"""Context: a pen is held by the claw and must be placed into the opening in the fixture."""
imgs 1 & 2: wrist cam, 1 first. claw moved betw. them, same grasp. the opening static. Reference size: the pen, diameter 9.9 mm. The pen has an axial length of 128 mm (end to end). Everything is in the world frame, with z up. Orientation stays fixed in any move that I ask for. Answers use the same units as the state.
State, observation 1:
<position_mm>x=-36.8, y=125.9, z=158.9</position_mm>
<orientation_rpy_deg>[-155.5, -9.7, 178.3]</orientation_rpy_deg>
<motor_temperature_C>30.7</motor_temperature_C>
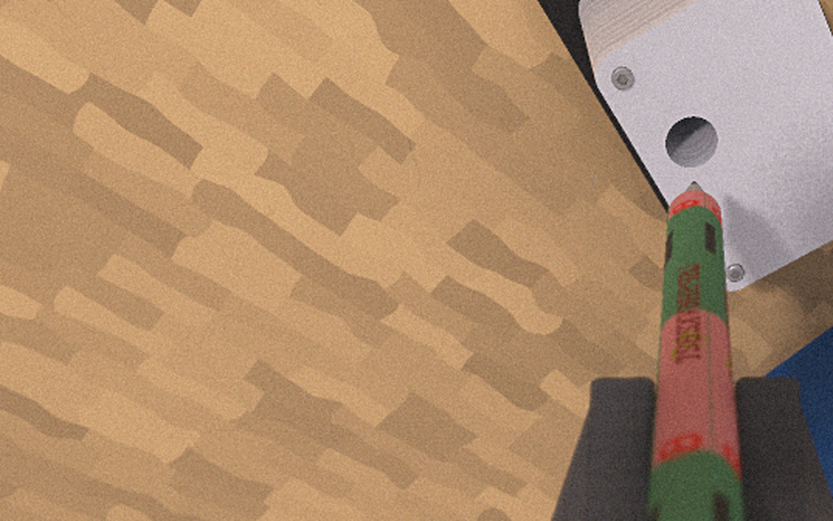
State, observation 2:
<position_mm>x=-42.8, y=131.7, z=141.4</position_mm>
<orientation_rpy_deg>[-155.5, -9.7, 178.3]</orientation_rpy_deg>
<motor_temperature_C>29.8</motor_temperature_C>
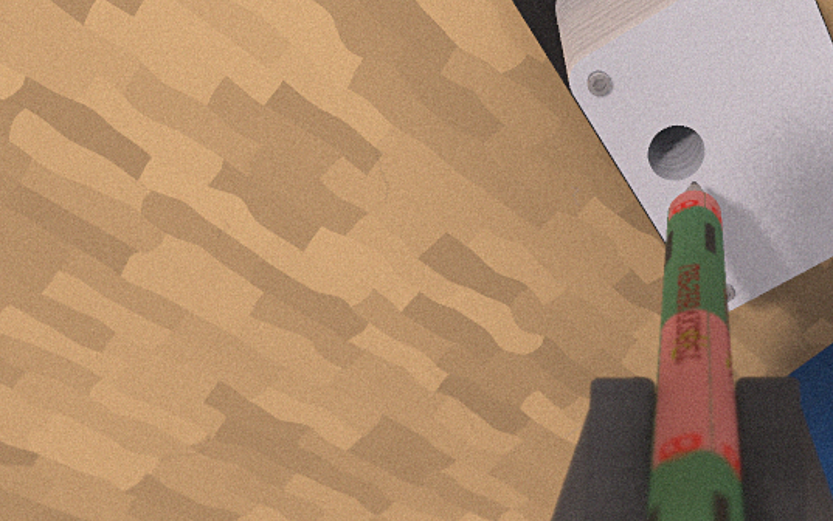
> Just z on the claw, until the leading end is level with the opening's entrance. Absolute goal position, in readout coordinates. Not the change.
x=-42.8, y=131.7, z=129.9
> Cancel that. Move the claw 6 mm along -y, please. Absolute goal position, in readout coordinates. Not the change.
x=-42.8, y=125.7, z=141.4
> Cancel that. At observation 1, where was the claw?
x=-36.8, y=125.9, z=158.9
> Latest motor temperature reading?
29.8 C
